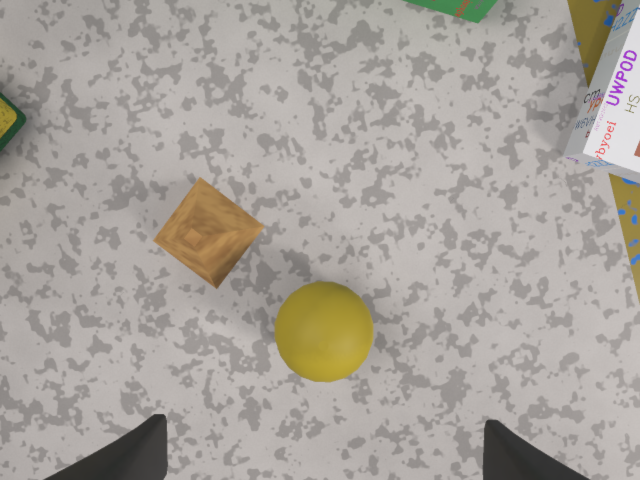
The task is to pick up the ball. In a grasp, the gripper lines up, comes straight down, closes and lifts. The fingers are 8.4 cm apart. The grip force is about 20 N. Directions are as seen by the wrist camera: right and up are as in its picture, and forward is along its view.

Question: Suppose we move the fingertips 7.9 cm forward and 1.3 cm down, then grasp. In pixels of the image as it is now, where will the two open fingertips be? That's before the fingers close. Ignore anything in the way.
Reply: (226, 395) and (419, 398)

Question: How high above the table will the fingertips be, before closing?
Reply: 2.8 cm

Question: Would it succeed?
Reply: No.

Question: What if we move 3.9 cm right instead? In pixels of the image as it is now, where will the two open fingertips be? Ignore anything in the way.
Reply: (313, 444) and (631, 449)

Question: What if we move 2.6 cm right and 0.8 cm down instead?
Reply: (265, 472) and (582, 478)

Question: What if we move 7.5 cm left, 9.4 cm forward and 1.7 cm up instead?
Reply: (72, 319) and (251, 321)
